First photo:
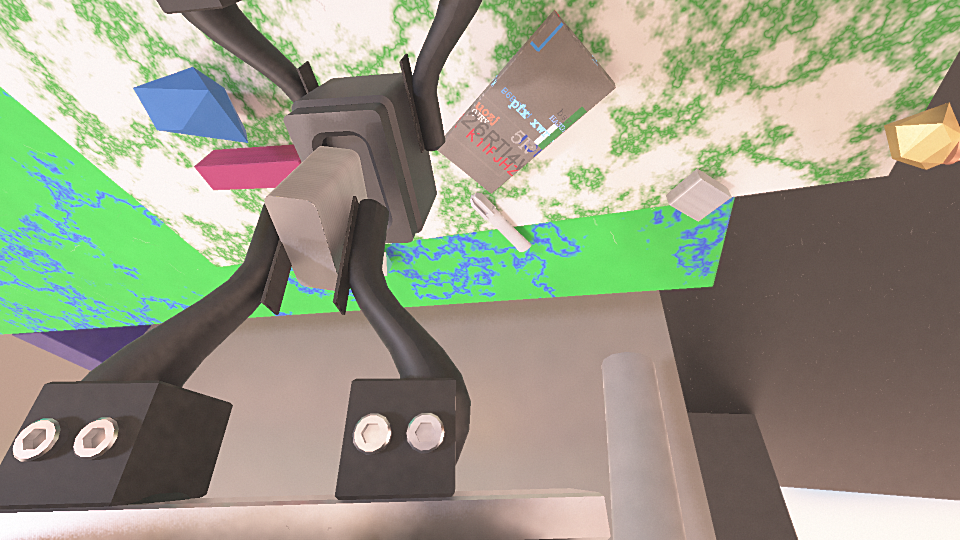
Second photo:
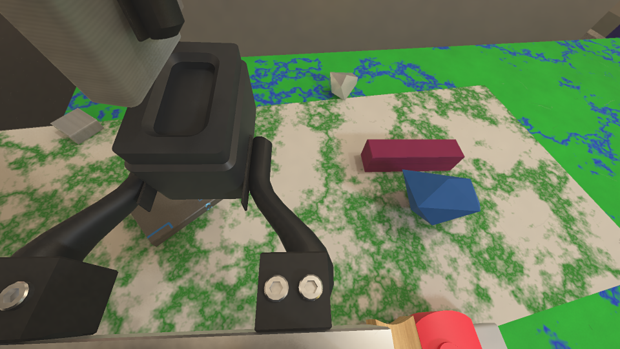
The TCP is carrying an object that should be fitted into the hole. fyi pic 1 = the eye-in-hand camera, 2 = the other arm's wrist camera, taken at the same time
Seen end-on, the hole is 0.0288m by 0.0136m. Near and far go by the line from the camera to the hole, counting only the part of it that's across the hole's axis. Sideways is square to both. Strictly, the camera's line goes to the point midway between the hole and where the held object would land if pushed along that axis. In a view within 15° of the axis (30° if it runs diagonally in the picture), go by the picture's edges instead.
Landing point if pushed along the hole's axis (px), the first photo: (363, 173)
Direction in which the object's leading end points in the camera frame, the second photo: [-0.07, 0.45, 0.89]
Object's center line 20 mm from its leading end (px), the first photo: (311, 241)
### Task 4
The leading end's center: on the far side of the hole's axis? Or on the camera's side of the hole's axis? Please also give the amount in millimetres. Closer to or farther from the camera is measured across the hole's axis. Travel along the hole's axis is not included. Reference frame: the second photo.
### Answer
Camera's side, 1.0 mm
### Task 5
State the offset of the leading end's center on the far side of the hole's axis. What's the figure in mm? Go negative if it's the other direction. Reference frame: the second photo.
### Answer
-1.0
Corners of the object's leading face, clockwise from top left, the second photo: (141, 27), (183, 33), (138, 108), (85, 101)
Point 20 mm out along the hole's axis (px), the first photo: (325, 224)
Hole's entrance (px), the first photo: (354, 186)
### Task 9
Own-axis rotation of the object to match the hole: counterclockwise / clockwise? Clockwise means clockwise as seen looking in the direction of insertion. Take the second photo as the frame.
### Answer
Counterclockwise
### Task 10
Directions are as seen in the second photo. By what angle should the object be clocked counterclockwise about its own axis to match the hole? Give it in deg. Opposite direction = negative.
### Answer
8.9
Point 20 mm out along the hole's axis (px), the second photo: (144, 20)
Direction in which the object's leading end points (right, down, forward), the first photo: [0.14, -0.68, 0.72]
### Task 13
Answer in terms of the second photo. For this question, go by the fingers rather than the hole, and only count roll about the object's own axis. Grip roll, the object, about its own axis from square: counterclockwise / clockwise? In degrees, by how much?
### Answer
Clockwise, 0.4 deg
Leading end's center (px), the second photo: (139, 63)
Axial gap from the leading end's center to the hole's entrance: 12.2 mm
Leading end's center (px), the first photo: (347, 194)
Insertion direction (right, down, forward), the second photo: [-0.06, 0.43, 0.90]
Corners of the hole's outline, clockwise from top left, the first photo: (315, 140), (360, 137), (388, 225), (349, 225)
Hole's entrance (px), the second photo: (183, 90)
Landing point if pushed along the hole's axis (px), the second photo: (165, 100)
